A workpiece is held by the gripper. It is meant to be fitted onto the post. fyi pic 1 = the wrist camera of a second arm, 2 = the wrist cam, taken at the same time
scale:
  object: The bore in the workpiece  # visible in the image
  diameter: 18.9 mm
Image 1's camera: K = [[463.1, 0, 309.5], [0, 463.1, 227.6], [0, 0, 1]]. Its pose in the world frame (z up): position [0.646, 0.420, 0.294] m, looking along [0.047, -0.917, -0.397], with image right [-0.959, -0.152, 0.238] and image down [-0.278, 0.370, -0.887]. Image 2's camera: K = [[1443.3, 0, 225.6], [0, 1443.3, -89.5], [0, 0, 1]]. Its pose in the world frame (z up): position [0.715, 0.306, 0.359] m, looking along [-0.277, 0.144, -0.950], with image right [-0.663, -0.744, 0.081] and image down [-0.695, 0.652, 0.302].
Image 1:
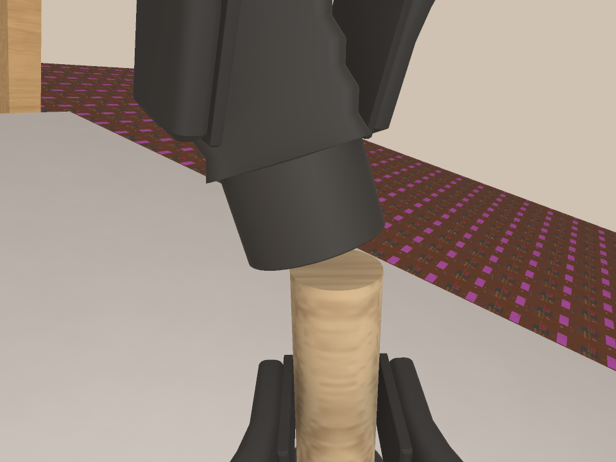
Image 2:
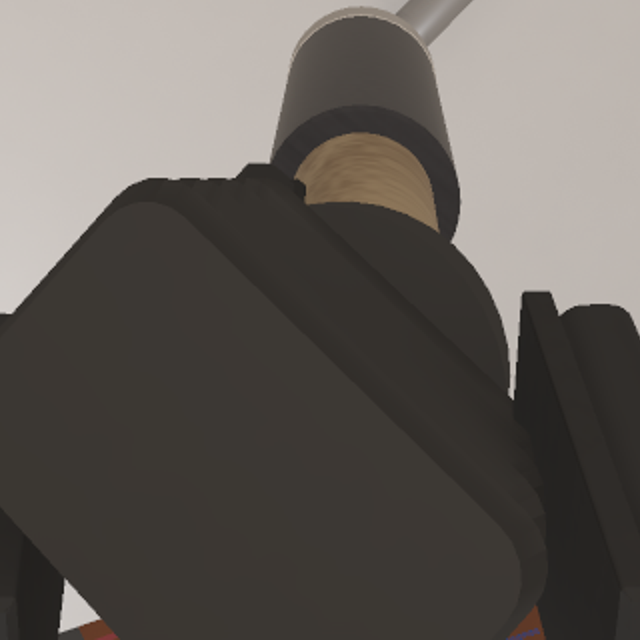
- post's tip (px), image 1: [336, 267]
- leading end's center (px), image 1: [316, 242]
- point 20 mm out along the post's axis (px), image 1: [336, 162]
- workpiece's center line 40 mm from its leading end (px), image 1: [249, 24]
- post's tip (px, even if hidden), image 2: [361, 390]
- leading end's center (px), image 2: [348, 363]
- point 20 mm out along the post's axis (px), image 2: [362, 511]
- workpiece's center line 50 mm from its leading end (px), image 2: [228, 487]
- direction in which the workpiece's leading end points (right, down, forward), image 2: [0.20, 0.18, 0.96]
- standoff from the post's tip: 4.2 mm
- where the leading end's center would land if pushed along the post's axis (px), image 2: [348, 343]
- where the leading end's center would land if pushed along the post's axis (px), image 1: [316, 262]
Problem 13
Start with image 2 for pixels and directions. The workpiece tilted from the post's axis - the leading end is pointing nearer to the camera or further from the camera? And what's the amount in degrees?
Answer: further, 17°
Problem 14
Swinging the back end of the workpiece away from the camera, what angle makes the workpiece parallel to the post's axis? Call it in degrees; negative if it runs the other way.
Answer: 17
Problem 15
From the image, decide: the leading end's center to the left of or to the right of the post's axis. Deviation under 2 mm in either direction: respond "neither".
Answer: neither
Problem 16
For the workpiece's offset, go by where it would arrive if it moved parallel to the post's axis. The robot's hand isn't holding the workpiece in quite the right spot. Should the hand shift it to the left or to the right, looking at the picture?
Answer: It should shift it to the right.
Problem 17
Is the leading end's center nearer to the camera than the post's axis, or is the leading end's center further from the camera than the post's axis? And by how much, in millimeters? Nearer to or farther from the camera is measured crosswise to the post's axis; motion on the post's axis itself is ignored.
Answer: nearer, 4.2 mm
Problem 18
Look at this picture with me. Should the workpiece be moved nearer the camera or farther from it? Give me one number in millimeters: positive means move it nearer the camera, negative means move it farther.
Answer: -4.2 mm
